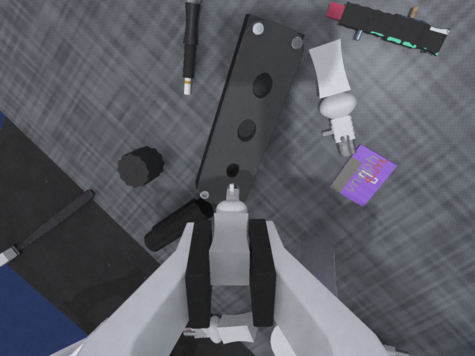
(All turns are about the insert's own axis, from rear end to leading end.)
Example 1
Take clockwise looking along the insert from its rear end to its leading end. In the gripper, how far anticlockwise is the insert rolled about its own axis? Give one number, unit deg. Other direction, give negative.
0
